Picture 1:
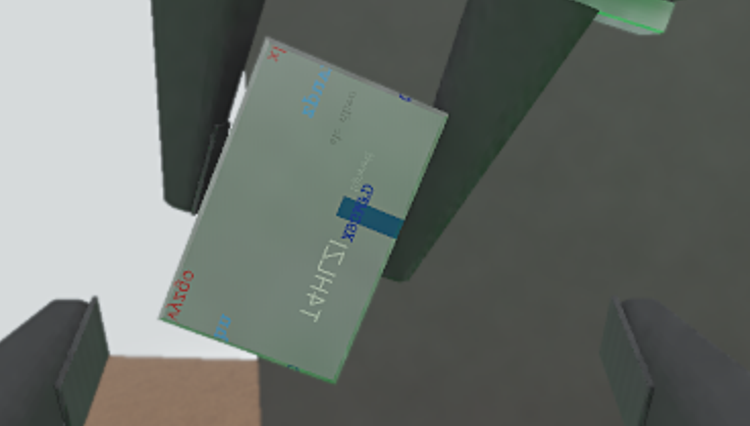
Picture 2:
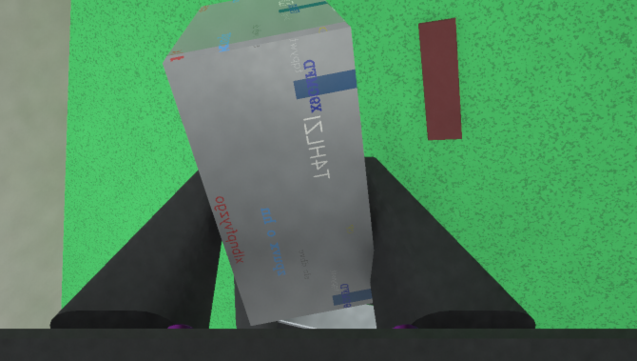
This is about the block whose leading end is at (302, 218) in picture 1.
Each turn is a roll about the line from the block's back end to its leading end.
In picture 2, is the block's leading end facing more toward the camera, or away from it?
away
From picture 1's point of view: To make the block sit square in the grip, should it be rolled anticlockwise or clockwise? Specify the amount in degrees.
5 deg anticlockwise
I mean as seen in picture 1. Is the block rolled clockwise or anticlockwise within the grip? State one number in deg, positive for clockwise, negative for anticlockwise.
5
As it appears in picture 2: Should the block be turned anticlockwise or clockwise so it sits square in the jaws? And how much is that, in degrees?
5 deg clockwise
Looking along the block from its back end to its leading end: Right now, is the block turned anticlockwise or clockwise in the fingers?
anticlockwise
